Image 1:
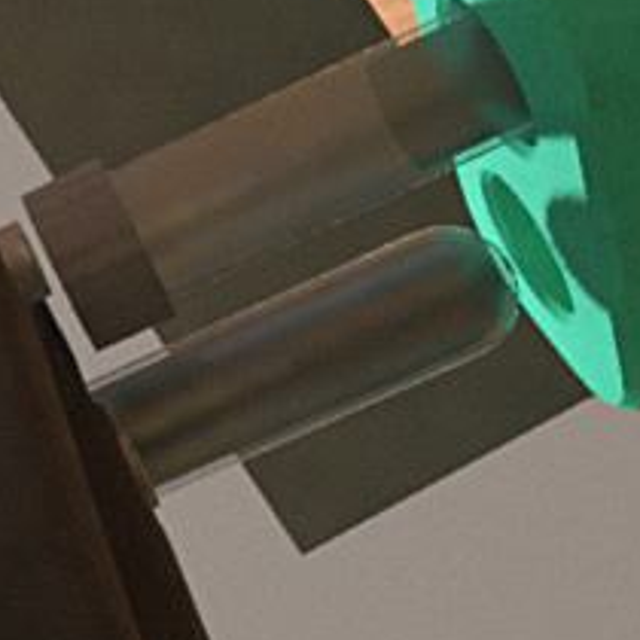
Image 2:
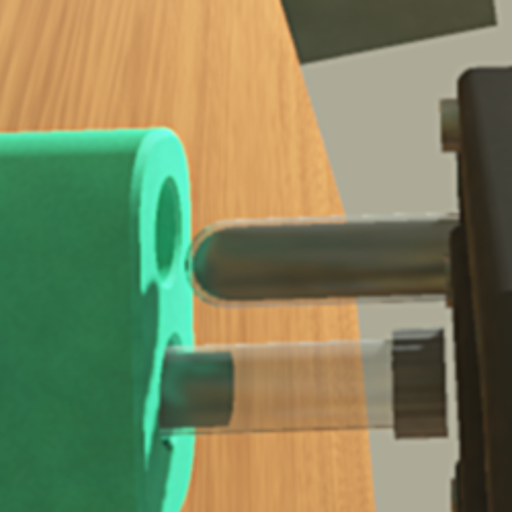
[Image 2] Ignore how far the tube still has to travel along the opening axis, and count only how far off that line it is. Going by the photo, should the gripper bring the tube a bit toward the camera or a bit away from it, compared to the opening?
A bit away from the camera, 2.9 mm.

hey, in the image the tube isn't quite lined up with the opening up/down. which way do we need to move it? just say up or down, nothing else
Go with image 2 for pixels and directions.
up

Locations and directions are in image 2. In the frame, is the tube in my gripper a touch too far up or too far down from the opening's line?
down

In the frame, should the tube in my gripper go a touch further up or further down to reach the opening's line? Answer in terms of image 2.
up
